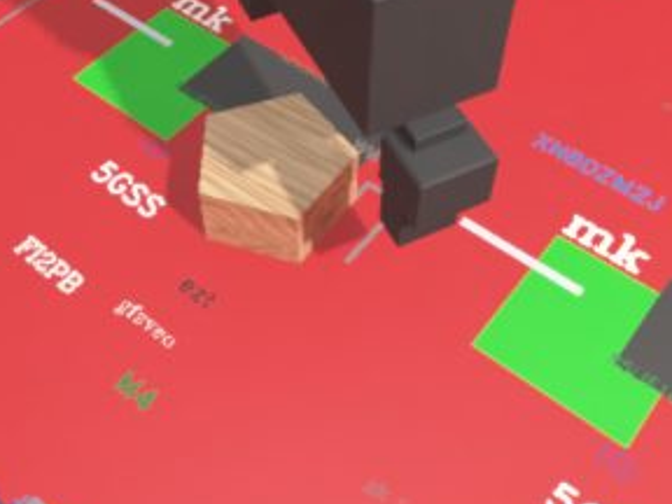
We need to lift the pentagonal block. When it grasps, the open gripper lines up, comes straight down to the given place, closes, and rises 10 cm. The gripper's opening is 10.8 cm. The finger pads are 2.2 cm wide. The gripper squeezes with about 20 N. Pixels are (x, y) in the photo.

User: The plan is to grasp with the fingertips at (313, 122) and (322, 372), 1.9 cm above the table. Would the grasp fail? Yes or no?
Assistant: Yes
